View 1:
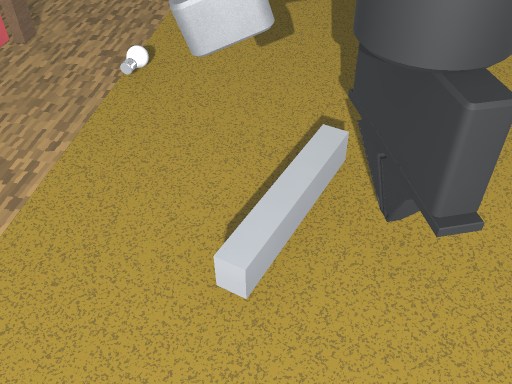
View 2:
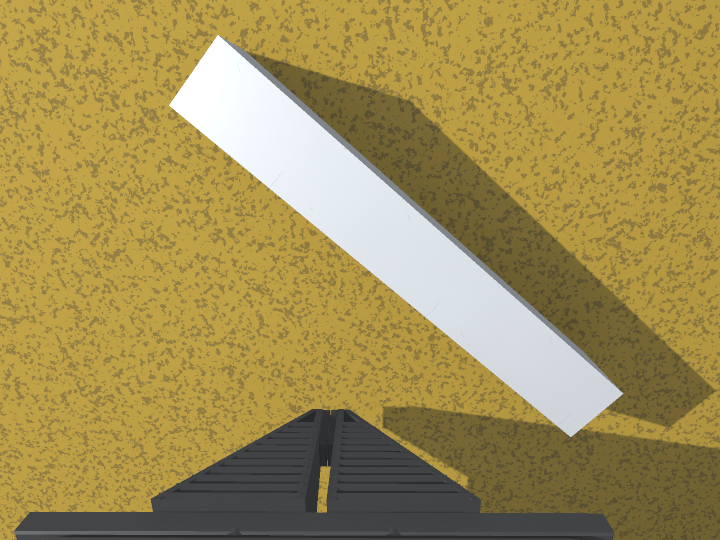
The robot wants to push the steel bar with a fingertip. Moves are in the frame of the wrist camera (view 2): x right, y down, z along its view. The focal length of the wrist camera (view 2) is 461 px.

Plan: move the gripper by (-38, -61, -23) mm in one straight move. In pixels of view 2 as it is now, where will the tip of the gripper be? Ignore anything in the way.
(192, 230)

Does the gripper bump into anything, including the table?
No.

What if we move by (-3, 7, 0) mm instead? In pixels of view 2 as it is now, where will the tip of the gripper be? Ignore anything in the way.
(322, 439)

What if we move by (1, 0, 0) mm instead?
(333, 420)
